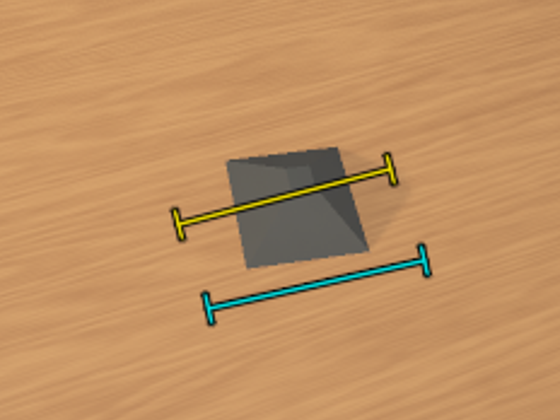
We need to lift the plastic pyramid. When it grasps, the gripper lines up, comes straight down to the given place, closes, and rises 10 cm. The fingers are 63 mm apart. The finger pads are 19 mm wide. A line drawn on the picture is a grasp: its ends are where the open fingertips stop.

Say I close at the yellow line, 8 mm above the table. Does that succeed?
No.
